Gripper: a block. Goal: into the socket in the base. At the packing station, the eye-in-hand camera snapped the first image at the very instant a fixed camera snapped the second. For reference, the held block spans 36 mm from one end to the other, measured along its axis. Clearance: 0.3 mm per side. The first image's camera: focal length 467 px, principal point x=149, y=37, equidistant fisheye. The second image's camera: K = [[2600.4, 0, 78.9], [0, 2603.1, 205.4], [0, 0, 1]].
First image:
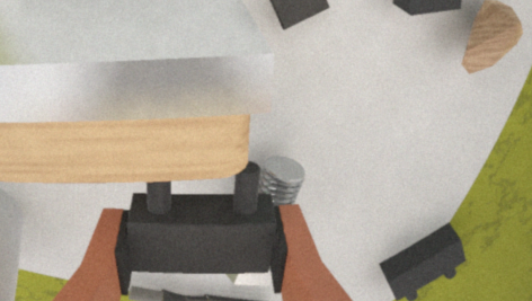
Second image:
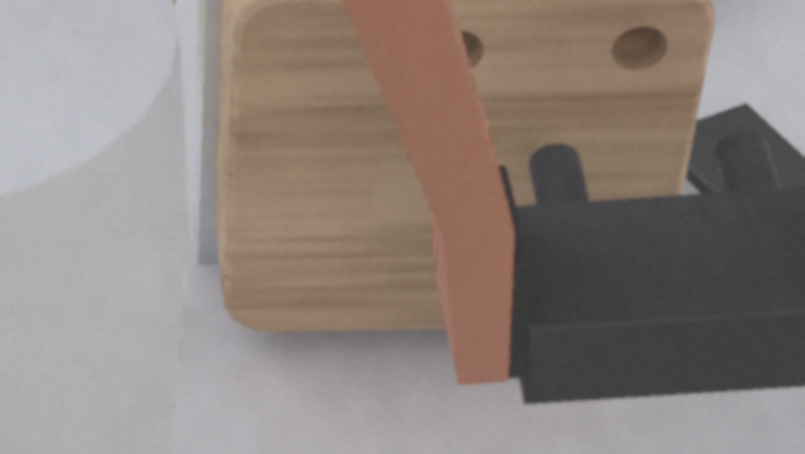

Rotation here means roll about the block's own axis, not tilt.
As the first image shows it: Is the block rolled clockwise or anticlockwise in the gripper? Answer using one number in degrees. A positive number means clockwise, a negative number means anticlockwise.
1
